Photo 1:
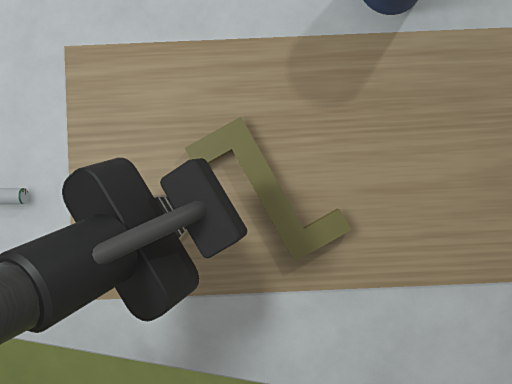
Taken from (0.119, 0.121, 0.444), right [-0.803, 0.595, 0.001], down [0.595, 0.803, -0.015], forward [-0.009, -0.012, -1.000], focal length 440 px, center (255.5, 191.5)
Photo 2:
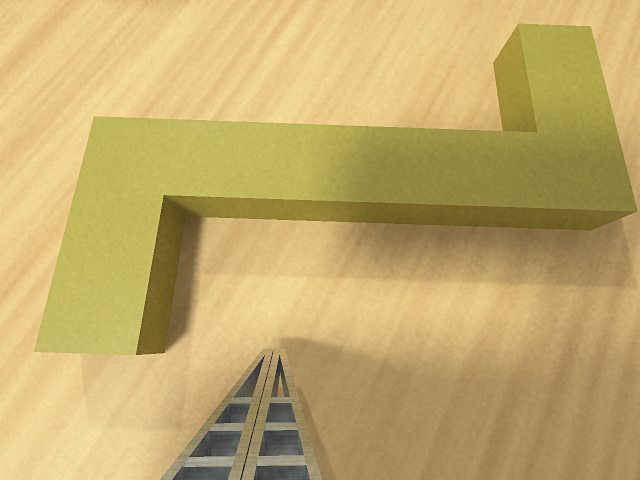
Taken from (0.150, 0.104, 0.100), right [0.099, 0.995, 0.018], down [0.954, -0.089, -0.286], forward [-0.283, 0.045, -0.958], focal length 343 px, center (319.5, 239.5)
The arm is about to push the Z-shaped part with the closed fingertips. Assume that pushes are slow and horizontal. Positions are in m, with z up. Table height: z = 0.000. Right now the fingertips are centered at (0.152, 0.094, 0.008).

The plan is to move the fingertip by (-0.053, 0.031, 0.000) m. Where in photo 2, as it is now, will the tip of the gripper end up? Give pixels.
(365, 161)

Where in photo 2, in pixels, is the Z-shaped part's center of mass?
(354, 176)

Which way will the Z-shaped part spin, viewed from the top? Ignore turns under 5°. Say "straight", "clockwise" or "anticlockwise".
straight

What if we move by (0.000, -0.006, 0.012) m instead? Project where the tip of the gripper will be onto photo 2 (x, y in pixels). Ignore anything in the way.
(238, 360)

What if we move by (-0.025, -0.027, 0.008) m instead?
(155, 263)
